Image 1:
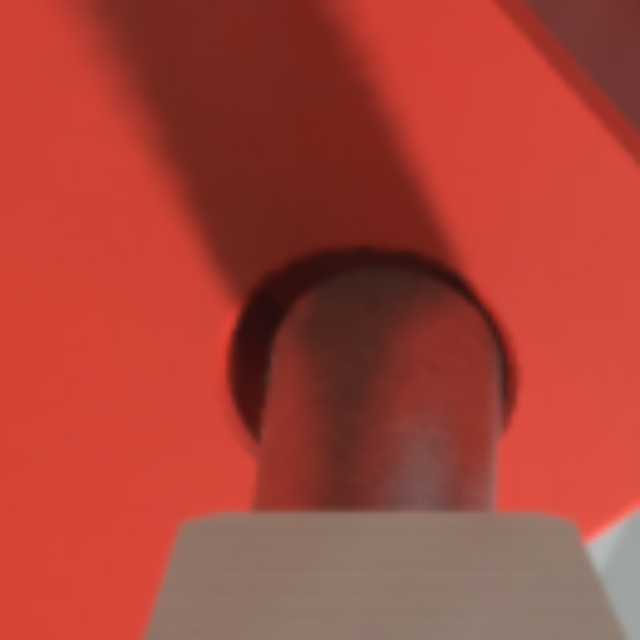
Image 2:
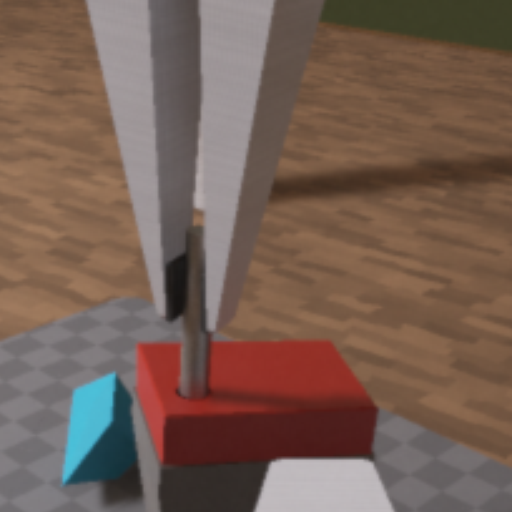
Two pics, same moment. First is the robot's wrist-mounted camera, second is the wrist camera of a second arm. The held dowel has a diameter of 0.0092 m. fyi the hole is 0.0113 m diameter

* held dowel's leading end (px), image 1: [386, 369]
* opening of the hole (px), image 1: [367, 377]
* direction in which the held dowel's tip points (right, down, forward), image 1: [-0.01, -0.57, 0.82]
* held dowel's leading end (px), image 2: [194, 392]
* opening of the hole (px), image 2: [194, 391]
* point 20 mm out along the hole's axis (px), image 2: [197, 332]
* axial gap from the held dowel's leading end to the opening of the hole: 0.2 mm
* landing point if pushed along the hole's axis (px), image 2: [194, 392]
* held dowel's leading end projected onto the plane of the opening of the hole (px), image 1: [386, 367]

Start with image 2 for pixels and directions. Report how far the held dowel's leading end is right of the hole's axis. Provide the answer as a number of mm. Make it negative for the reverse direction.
0.1

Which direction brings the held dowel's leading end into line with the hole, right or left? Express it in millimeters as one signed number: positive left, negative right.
0.1

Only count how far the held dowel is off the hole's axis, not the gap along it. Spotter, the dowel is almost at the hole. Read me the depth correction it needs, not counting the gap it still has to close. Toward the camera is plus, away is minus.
-0.9 mm
